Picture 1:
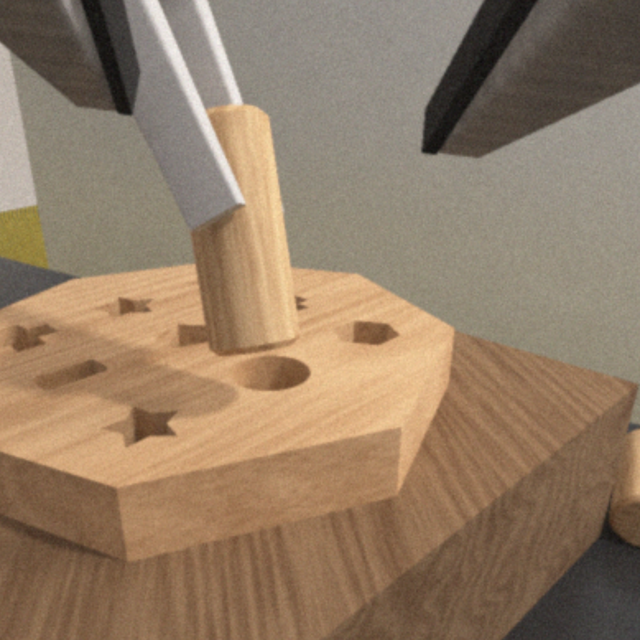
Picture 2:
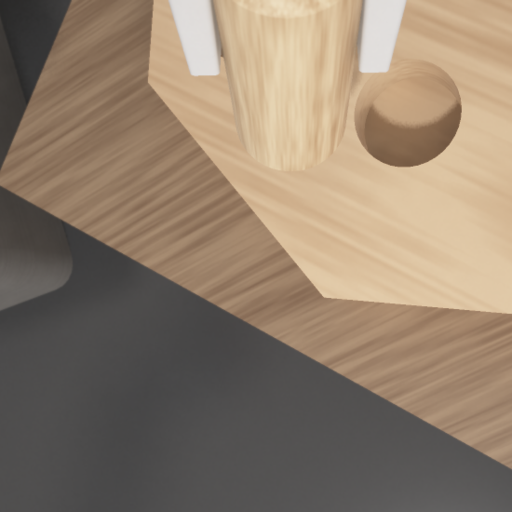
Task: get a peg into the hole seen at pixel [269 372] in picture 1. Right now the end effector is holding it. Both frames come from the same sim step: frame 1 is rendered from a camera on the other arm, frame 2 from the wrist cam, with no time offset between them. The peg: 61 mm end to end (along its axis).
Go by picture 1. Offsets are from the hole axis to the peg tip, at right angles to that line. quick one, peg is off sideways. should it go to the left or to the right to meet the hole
to the right
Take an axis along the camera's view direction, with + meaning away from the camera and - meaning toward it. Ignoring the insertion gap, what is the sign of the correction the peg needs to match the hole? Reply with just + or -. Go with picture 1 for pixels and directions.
+
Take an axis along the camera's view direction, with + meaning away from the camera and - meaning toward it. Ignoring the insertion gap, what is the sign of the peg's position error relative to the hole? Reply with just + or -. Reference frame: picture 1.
-
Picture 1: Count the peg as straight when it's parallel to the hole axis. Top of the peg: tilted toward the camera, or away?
Away
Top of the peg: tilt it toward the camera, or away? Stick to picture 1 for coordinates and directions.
Toward
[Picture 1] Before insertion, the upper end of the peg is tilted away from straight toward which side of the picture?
Left
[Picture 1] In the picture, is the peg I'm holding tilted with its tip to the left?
No
